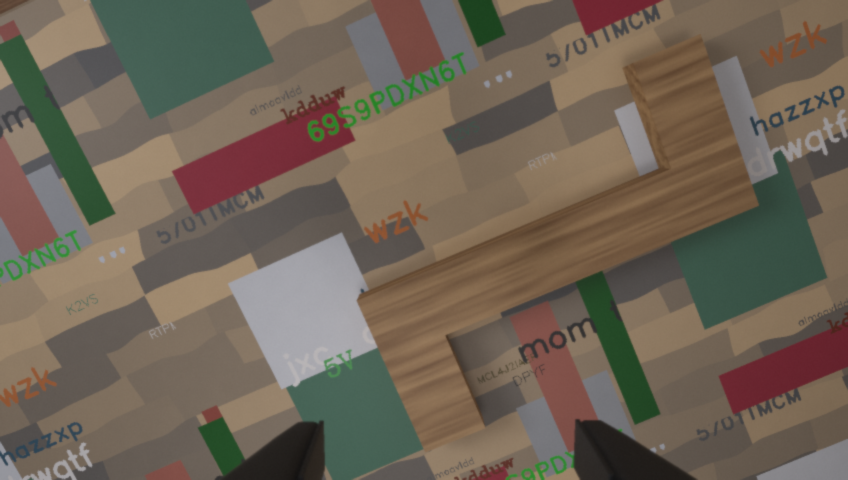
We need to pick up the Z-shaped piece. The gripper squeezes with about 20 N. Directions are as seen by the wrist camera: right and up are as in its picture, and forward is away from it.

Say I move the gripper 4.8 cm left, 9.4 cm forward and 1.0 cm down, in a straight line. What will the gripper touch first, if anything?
The Z-shaped piece

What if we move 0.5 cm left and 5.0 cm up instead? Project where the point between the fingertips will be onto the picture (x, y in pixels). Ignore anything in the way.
[430, 241]
